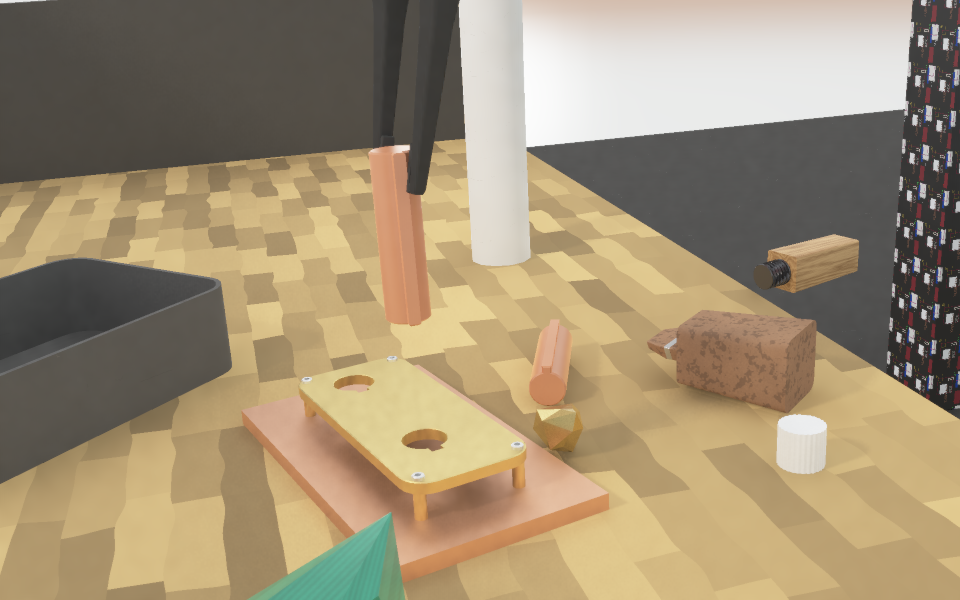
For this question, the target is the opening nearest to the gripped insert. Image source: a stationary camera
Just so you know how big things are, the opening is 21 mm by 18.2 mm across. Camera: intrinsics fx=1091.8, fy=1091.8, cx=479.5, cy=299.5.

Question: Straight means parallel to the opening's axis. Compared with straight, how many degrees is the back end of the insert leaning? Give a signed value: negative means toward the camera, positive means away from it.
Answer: +2°

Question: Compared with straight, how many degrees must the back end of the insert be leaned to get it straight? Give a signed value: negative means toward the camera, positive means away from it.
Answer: -2°

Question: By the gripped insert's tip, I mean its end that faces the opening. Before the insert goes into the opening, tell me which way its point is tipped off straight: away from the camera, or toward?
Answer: Toward

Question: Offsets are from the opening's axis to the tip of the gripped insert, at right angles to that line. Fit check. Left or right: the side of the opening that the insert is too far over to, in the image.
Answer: Left
